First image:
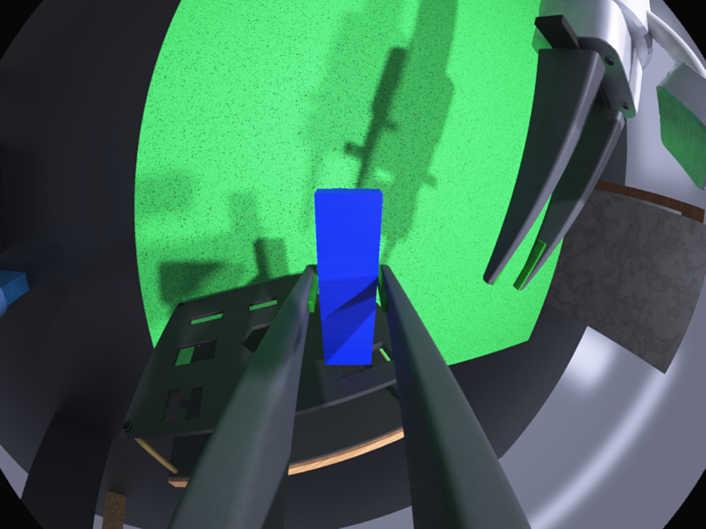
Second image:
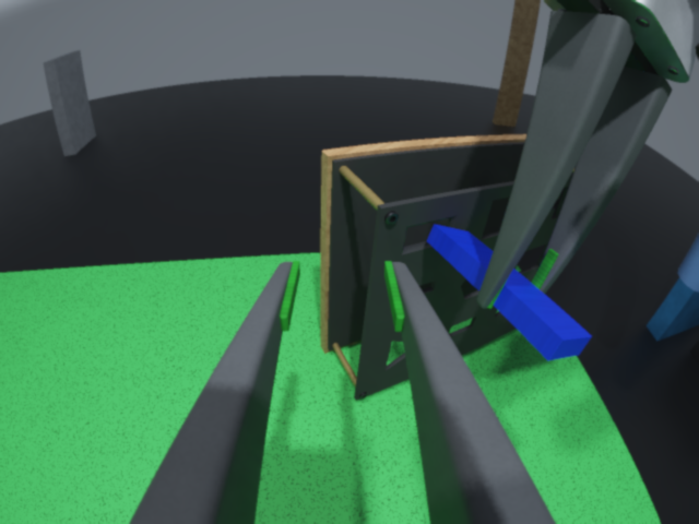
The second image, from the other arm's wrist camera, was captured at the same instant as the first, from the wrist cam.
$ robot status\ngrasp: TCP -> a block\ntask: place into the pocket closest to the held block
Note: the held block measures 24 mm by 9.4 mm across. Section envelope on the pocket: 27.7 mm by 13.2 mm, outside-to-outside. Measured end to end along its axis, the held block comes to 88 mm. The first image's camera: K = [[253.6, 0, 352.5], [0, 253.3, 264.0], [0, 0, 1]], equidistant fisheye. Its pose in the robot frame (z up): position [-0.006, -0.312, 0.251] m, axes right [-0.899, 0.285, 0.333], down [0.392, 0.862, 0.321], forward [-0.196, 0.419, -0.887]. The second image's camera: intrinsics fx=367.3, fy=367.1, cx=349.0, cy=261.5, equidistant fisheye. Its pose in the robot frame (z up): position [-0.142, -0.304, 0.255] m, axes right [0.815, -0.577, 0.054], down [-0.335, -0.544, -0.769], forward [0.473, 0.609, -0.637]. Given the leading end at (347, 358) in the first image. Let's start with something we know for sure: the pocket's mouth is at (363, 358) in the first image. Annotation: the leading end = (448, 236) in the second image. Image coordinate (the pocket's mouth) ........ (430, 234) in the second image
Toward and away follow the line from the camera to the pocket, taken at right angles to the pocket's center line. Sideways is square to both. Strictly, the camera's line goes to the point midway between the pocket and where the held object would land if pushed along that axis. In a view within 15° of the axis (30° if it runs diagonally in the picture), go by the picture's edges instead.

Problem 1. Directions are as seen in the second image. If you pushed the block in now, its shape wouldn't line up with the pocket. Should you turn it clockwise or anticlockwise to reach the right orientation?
Turn it anticlockwise.
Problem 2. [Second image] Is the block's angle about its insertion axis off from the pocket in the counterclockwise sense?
No.
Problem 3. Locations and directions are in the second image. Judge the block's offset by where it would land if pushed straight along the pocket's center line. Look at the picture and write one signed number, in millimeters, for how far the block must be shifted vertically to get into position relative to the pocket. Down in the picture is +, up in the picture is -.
+5.9 mm
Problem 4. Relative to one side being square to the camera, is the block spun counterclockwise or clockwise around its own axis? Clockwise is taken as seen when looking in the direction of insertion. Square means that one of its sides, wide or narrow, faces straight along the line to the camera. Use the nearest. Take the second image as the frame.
Counterclockwise
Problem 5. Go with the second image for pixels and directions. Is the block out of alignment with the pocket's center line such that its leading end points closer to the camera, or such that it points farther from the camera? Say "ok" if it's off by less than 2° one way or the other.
Farther
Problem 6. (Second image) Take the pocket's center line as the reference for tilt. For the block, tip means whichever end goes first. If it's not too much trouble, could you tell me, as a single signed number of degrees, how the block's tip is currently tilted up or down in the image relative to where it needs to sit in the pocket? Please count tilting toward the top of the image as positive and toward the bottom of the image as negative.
-2°
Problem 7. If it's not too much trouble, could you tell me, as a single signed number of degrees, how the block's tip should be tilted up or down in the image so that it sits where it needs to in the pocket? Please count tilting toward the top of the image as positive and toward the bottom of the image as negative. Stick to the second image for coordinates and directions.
+2°
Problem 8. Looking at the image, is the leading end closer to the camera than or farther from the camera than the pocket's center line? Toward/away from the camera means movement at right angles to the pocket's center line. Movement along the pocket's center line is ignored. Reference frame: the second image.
Farther
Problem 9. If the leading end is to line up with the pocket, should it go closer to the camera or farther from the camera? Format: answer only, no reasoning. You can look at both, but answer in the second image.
Closer
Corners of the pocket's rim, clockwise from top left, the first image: (336, 359), (381, 344), (391, 357), (344, 374)
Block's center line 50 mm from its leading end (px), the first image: (347, 279)
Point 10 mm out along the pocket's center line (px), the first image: (362, 345)
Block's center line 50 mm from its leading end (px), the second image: (510, 290)
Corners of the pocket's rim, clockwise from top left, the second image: (409, 229), (453, 219), (448, 239), (405, 251)
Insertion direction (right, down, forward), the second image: [-0.42, -0.59, 0.68]
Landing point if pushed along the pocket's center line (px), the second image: (443, 231)
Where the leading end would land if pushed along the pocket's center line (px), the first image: (348, 363)
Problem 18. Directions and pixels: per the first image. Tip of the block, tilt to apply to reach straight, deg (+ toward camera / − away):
6°
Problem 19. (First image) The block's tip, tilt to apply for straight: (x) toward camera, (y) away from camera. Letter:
x
